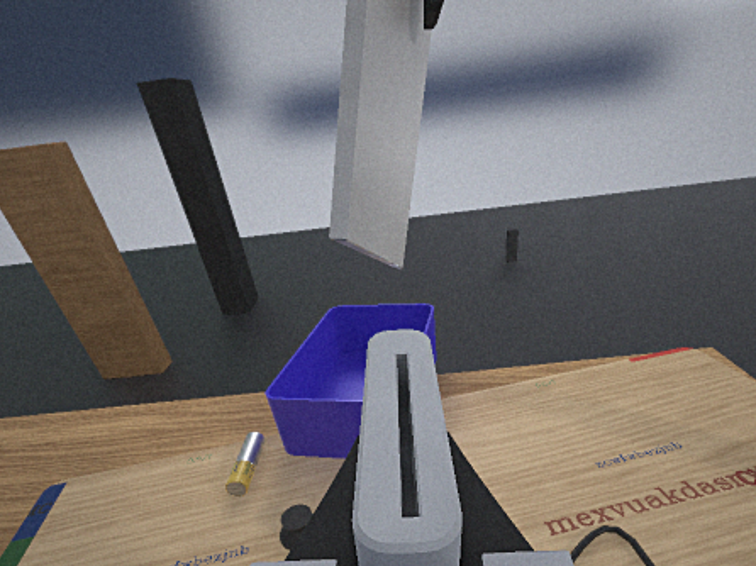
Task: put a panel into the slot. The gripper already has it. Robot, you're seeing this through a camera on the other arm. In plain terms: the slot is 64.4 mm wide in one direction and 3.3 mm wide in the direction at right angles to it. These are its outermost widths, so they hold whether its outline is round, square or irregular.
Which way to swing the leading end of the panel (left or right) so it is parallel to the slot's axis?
right
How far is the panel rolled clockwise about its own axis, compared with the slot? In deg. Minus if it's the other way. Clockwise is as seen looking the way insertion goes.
9
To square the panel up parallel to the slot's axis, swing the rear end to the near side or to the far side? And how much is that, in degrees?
near side, 19 deg
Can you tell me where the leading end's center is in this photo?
x=379, y=259
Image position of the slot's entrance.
x=404, y=413
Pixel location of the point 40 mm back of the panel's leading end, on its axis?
x=405, y=14
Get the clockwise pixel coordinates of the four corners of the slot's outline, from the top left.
x=396, y=352, x=406, y=352, x=419, y=514, x=401, y=515
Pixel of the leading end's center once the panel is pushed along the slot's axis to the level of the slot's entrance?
x=389, y=412
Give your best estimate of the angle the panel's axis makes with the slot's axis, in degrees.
21 deg
